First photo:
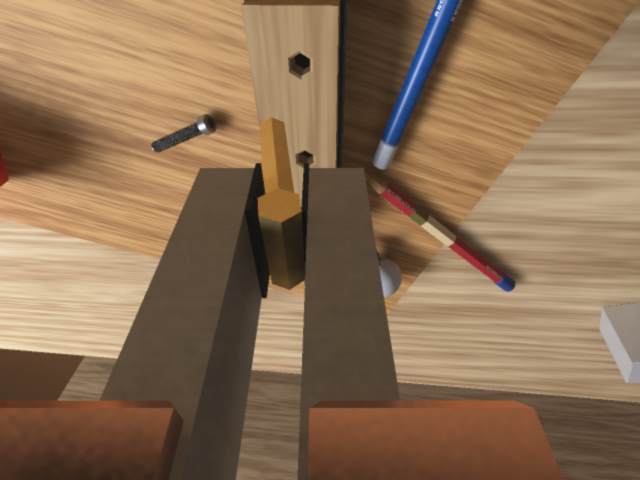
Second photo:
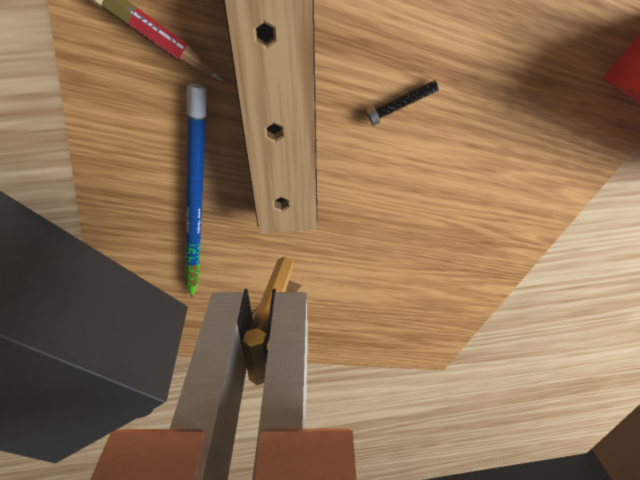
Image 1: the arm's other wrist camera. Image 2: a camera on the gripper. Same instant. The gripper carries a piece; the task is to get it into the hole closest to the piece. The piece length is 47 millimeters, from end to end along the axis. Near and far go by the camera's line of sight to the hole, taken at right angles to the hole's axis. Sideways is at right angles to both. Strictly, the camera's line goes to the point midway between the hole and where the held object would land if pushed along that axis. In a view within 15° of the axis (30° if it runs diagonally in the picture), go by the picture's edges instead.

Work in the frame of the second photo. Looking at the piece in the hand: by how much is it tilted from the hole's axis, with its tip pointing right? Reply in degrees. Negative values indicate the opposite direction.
15
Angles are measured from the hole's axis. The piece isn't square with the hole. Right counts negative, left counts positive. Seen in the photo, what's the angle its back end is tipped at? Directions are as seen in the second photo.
15°
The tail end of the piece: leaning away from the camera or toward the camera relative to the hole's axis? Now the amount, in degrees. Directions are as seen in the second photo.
toward, 6 deg
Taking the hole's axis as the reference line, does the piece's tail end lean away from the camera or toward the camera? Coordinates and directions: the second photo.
toward
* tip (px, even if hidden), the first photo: [272, 128]
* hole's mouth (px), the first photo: [300, 65]
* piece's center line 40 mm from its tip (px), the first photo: [285, 249]
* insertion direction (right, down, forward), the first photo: [0.11, -0.71, 0.70]
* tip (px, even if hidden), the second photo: [285, 262]
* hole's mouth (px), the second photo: [280, 204]
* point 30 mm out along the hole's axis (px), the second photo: [283, 241]
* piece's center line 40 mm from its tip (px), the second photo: [258, 337]
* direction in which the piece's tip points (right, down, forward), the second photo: [0.14, -0.54, 0.83]
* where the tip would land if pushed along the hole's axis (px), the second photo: [281, 203]
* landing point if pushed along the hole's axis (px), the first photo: [299, 66]
